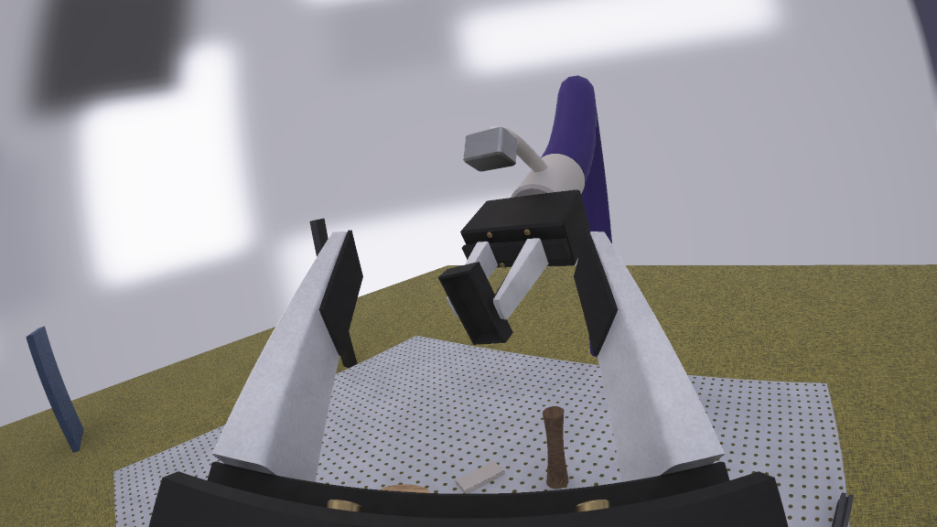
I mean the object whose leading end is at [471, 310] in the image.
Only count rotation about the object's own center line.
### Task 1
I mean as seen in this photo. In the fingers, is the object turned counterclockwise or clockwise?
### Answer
counterclockwise

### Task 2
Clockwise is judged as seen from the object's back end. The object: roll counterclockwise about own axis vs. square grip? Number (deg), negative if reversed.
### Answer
-10

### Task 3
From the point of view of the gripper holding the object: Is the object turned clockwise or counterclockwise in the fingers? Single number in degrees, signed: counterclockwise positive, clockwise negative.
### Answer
-10
